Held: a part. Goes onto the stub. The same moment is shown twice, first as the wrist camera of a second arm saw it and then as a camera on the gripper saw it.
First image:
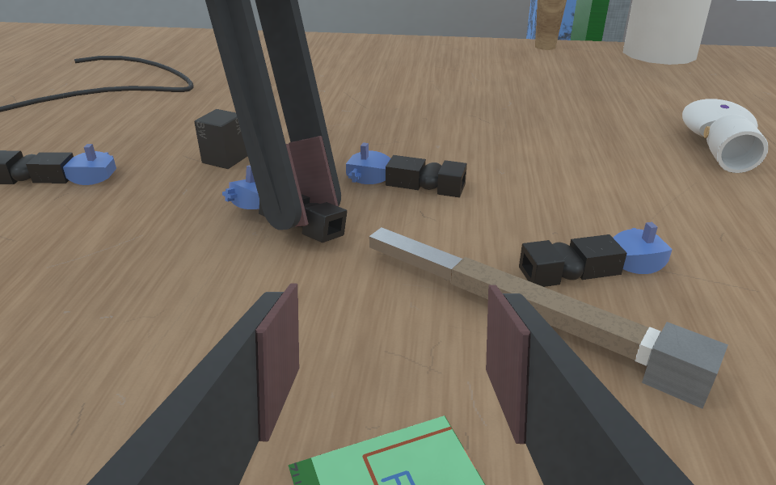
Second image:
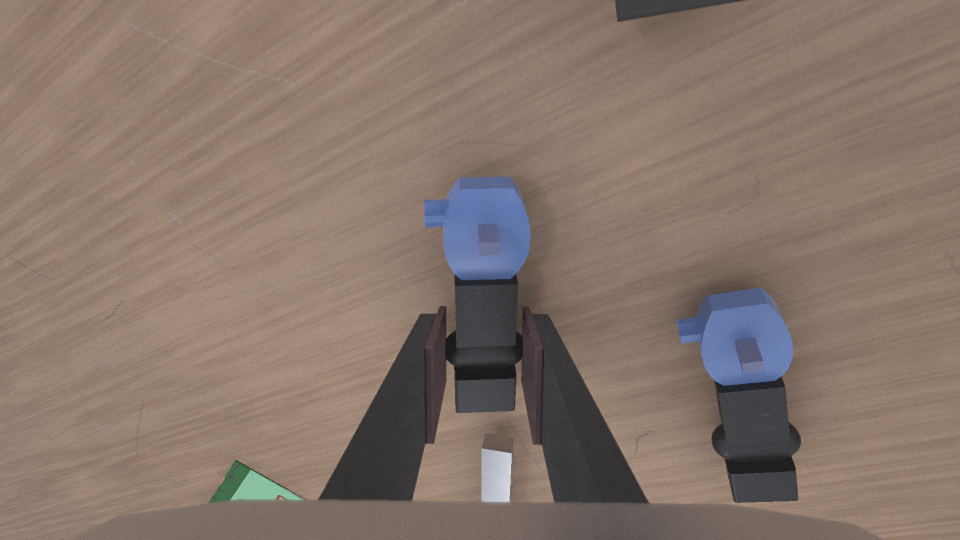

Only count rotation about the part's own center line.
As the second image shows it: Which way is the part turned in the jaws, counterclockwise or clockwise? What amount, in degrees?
4° counterclockwise
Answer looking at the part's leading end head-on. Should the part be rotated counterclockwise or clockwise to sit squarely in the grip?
counterclockwise
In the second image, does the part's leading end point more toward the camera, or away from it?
away
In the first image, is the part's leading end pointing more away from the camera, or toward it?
toward
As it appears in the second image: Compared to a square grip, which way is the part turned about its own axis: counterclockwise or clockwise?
counterclockwise
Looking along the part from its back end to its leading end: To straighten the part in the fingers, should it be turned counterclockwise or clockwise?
clockwise
